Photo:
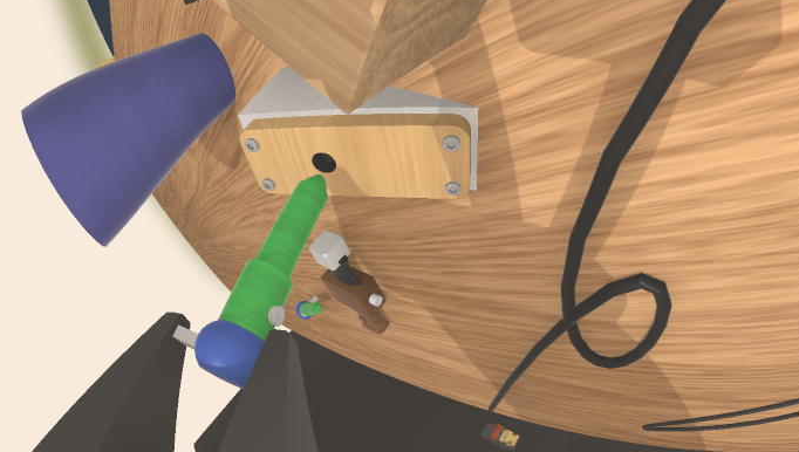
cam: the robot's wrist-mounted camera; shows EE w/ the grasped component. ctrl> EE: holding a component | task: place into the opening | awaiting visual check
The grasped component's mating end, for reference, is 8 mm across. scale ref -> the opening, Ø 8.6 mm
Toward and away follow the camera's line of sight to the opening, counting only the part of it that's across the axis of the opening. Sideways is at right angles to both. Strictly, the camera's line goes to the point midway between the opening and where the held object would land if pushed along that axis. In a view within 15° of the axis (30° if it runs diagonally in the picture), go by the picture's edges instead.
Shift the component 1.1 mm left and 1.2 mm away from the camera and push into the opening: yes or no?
No. That move goes the wrong way. Swing the component's rear end 3° right and 5° towards the camera, pivoting on its tip. Shift the component 1.1 mm left and 1.2 mm towards the camera. Then slide it straight in.

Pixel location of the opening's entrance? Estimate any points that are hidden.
(324,162)

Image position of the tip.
(319,179)

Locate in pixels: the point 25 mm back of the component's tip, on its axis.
(286,241)

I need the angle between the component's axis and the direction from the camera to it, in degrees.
52

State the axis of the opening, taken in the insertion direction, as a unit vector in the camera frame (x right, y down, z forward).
[0.07, -0.68, 0.73]

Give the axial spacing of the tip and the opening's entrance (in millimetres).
6.2

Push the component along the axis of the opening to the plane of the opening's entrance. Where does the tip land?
(325,166)
